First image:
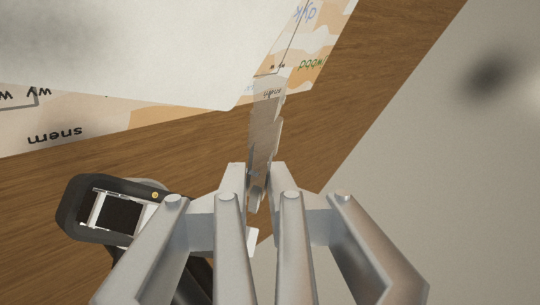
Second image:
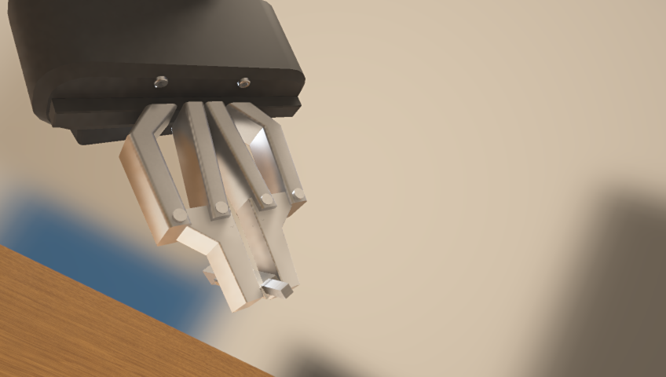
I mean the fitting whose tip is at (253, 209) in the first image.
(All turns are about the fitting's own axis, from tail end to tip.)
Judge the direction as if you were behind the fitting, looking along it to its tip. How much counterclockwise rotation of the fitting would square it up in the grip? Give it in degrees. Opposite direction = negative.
+24
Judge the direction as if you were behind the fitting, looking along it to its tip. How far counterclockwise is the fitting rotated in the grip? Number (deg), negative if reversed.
-24
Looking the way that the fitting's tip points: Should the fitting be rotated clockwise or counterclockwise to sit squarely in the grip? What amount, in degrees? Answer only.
Counterclockwise, 24°
